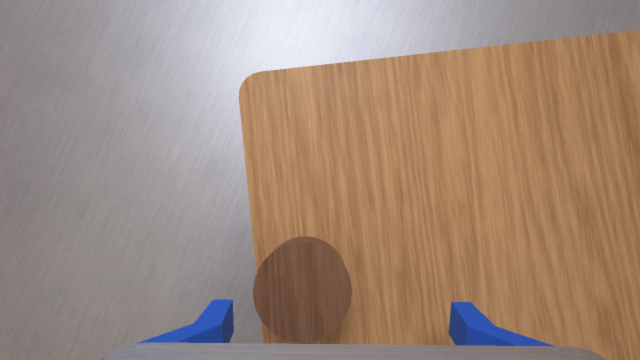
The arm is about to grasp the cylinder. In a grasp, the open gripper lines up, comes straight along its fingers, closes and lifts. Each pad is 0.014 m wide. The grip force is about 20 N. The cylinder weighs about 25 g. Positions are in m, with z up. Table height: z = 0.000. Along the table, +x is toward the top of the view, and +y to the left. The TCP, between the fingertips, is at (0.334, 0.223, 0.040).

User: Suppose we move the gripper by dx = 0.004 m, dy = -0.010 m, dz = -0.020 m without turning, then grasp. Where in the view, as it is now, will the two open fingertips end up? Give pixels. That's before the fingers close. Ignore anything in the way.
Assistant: (266, 292) and (455, 294)

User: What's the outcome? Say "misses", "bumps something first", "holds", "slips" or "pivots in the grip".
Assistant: bumps something first

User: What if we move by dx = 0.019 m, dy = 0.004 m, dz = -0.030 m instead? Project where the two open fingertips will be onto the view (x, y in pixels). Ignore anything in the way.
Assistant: (240, 257) and (417, 259)
